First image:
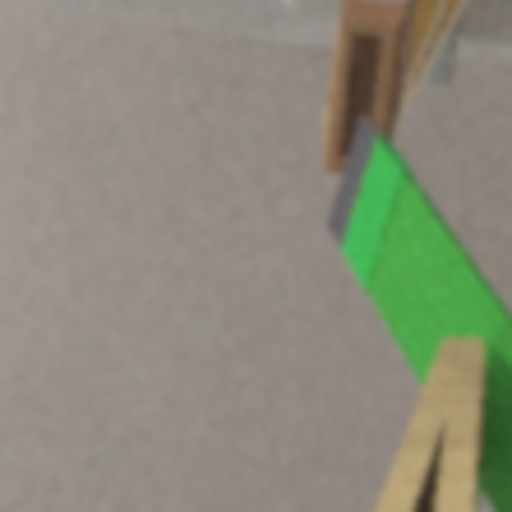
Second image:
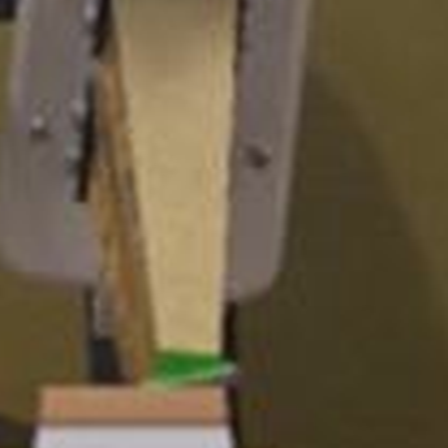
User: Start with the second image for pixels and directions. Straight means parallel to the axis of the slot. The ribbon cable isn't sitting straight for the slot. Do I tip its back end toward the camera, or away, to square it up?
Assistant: Toward

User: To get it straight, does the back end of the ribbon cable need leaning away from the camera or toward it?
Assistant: Toward the camera

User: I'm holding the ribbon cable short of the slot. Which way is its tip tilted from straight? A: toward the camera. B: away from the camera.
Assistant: A

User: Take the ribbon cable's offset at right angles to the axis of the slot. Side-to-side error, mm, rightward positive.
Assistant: 4 mm

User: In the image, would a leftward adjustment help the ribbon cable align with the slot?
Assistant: Yes

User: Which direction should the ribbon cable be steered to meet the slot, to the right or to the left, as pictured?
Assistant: It should be steered to the left.

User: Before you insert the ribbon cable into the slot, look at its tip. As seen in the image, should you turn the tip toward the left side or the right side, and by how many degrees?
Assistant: The right side, 2 degrees
